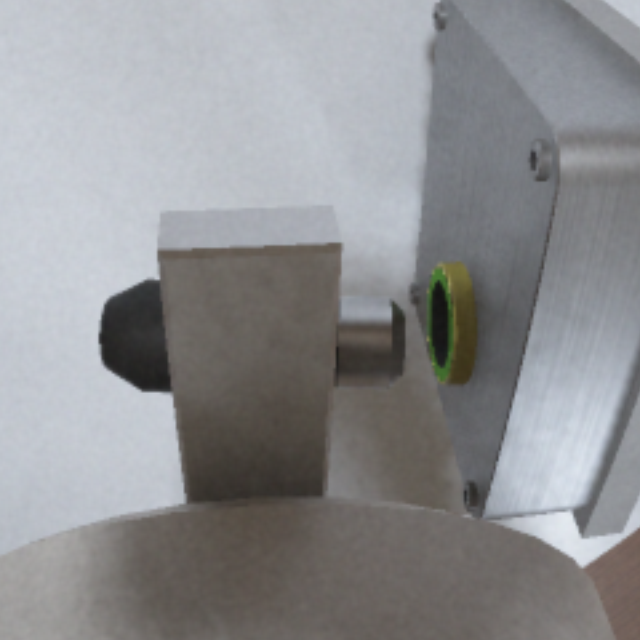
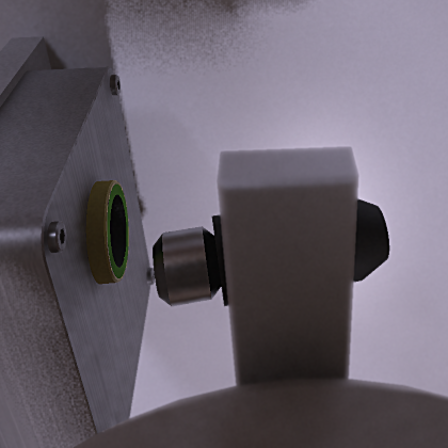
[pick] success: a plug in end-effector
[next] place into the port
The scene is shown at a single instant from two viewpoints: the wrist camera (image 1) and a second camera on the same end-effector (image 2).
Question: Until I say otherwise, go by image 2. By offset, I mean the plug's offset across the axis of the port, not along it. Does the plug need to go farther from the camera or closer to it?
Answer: Farther from the camera, by 5 mm.
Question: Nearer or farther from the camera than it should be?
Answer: nearer
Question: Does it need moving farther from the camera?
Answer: Yes.
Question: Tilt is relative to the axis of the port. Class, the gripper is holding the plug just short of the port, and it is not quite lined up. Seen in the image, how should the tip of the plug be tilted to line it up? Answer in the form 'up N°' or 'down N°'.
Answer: up 5°
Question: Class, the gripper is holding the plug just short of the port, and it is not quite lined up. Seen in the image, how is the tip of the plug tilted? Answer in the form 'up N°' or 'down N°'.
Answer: down 5°
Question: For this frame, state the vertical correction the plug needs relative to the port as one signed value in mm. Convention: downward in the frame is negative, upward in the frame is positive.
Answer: +10 mm
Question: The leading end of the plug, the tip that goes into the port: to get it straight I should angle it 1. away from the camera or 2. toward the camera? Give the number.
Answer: 1
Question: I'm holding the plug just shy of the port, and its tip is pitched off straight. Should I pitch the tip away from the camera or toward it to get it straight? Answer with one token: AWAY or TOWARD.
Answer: AWAY
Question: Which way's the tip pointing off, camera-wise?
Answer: Toward the camera.
